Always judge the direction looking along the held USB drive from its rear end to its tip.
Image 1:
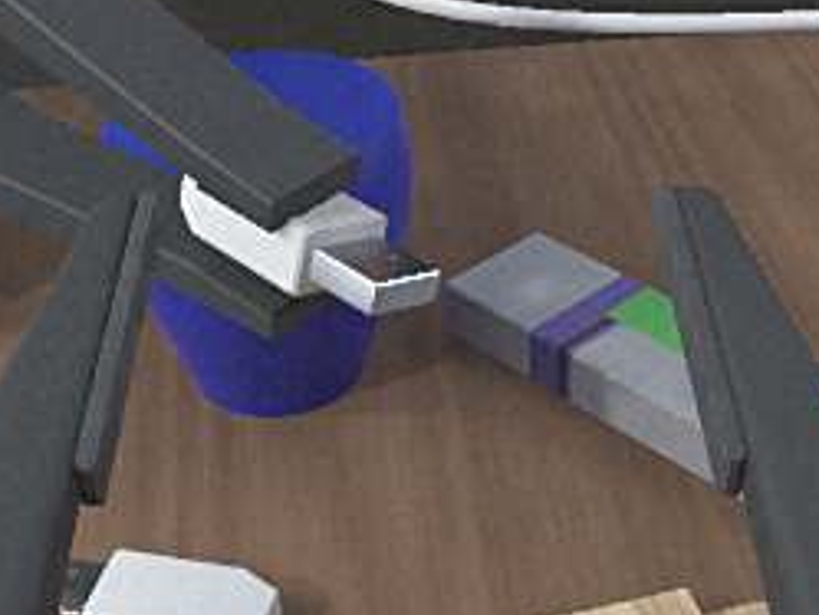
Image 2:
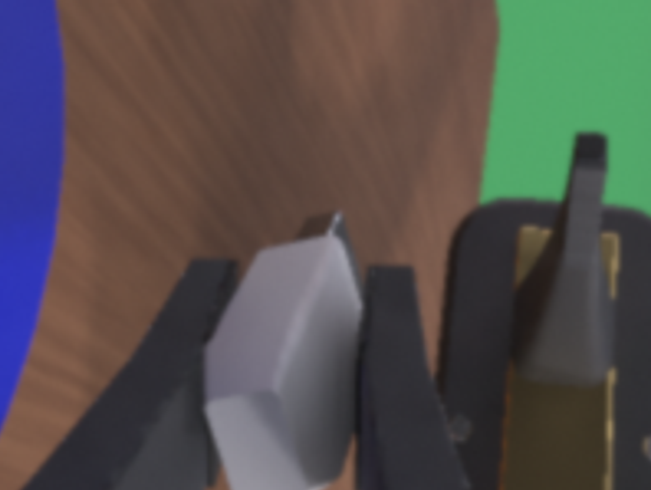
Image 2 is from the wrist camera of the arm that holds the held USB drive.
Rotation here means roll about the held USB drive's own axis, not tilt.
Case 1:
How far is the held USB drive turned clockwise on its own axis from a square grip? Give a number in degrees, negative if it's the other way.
-17
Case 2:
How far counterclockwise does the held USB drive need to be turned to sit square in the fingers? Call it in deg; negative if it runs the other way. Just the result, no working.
-17
